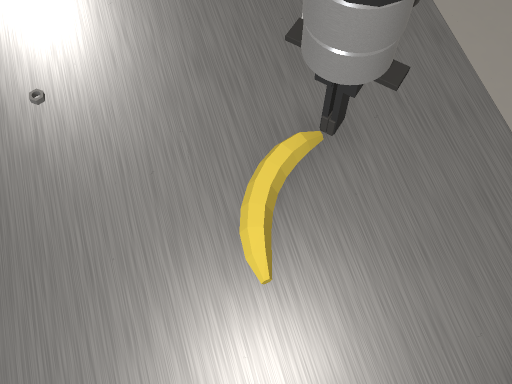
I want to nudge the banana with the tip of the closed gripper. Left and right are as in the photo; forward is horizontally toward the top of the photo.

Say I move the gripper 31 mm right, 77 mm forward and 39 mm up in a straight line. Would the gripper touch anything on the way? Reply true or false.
false
